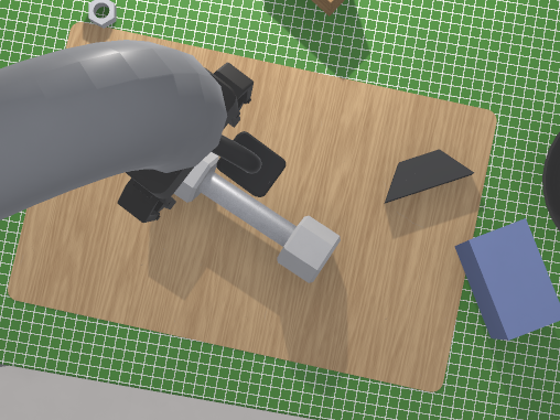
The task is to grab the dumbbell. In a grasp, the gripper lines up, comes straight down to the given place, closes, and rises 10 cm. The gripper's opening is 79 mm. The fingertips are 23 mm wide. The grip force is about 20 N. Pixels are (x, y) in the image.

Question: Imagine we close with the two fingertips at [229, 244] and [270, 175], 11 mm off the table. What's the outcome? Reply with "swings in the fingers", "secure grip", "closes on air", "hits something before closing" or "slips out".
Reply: secure grip
